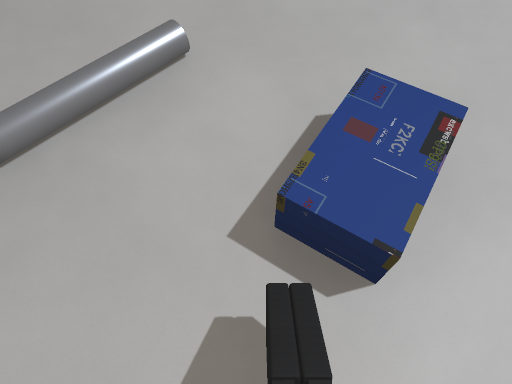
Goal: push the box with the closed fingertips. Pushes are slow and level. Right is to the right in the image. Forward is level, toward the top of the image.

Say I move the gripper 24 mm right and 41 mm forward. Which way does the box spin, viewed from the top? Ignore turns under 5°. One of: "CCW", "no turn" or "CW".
no turn
